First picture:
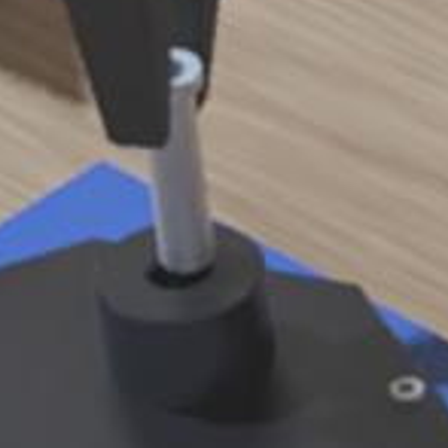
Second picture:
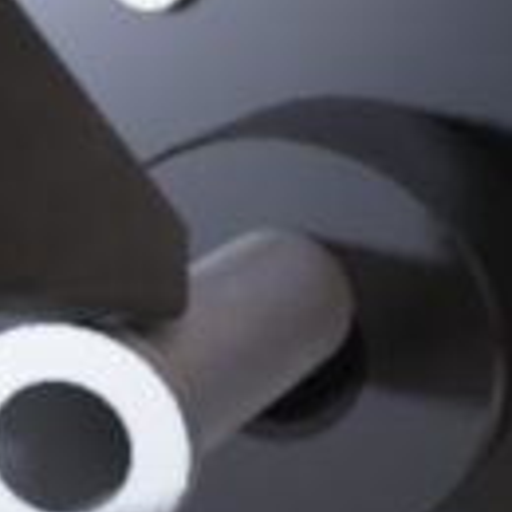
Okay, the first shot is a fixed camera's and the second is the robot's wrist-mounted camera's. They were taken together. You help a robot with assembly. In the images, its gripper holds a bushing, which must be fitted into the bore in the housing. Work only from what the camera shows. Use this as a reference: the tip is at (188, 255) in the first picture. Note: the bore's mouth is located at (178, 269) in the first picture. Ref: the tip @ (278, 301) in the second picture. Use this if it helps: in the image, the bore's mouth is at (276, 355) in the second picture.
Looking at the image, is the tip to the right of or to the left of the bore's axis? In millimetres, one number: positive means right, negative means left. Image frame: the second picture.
+0.4
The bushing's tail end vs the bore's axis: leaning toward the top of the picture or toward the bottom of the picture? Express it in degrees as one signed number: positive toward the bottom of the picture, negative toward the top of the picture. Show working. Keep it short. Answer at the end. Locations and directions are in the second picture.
Tip at (278, 301)
20 mm back along its center line: (142, 393)
If it were straight, that would be at (144, 394)
The difference has a component of 1.3 px toward the top of the picture
At about 22.81 px/mm, that's 1.3 / 22.81 = 0.1 mm
Its tail end leans asin(0.1 / 20) = 0° that way
Answer: 0
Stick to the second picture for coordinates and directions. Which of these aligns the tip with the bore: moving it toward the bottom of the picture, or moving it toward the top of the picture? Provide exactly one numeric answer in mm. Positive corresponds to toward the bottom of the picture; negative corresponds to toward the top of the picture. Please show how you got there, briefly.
Tip at (278, 301), bore at (276, 355)
Gap along the axis ≈ 0.2 mm
Pushed straight in, it lands at (279, 300)
Its miss has a component of 54.8 px toward the top of the picture
Scale that way ≈ 19.49 px/mm
Offset = 54.8 / 19.49 = 2.8 mm
Answer: +2.8
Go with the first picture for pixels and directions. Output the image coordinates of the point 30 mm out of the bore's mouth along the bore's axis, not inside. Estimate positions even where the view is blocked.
(152, 80)
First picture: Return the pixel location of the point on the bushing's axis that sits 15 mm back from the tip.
(175, 162)
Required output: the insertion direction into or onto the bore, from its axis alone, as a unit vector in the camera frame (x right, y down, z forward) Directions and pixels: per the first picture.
[0.19, 0.81, 0.56]
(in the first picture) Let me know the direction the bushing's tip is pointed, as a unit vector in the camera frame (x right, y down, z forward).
[0.19, 0.81, 0.56]
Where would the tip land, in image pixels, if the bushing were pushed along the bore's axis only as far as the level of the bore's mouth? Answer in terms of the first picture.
(188, 256)
